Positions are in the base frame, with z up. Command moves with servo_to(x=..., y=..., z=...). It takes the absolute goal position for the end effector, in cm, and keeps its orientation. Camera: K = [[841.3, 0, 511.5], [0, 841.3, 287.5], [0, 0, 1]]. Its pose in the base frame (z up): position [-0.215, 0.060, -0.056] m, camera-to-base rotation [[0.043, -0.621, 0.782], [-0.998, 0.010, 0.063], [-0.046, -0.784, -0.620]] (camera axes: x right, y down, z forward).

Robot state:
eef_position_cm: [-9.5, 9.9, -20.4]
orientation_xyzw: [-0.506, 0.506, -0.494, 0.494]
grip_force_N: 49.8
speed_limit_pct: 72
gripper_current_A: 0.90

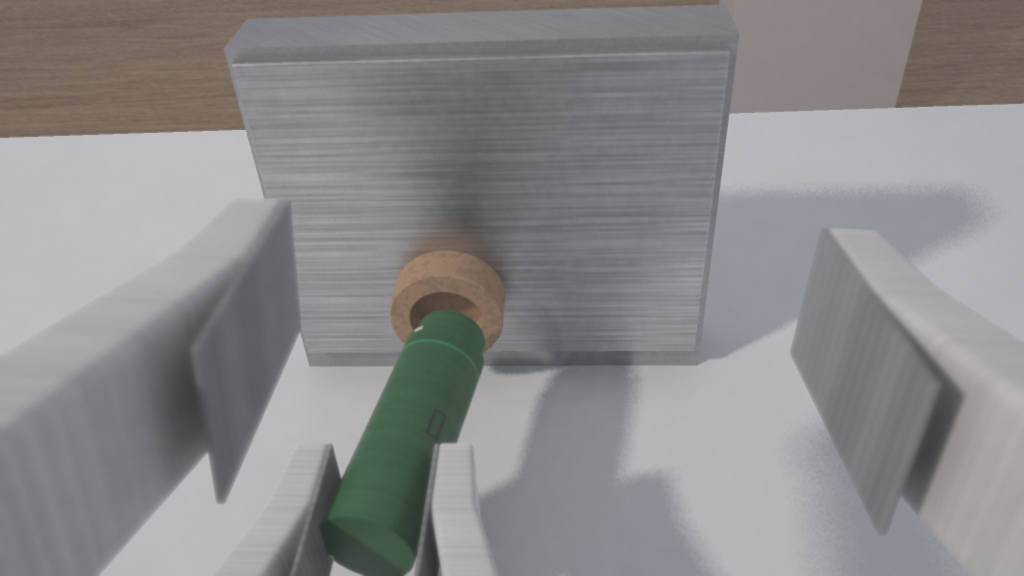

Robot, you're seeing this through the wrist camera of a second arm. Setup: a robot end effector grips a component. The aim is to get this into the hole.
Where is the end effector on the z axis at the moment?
-20.4

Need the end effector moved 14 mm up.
servo_to(x=-9.5, y=9.9, z=-19.0)

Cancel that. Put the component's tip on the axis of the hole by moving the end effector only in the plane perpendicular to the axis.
servo_to(x=-9.5, y=10.3, z=-20.9)
